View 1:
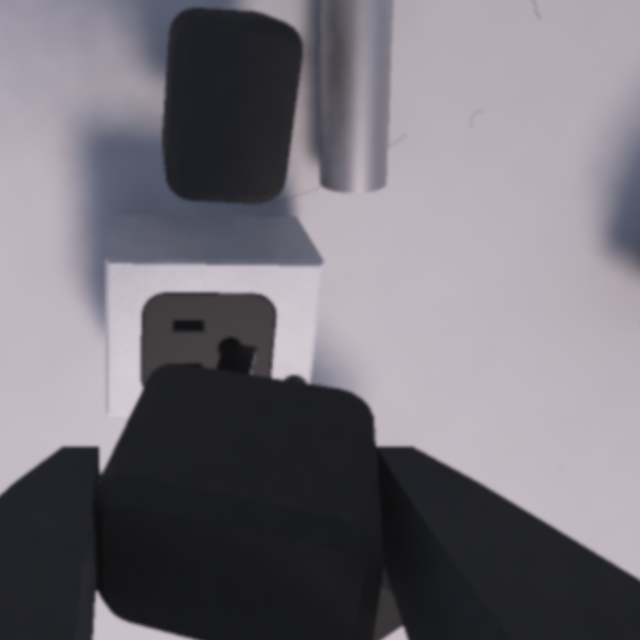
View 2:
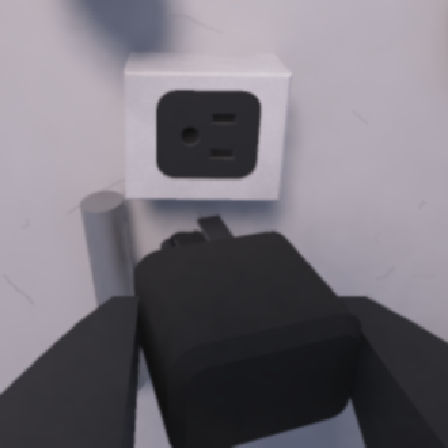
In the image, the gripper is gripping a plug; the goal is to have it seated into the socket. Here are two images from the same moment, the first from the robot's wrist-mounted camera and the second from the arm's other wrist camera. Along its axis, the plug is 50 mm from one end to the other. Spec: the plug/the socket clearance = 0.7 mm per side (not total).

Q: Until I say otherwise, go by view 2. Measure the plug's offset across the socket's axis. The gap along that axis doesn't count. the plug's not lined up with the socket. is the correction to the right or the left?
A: to the right

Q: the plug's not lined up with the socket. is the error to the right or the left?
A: to the left

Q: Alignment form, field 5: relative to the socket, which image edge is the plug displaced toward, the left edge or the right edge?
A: Left edge

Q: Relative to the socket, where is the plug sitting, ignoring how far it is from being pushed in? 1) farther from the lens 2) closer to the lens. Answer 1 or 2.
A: 1

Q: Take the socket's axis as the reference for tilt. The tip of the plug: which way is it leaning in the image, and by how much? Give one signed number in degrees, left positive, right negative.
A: 16°

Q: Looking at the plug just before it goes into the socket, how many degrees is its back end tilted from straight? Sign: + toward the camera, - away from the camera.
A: -3°

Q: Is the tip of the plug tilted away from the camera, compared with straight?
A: No
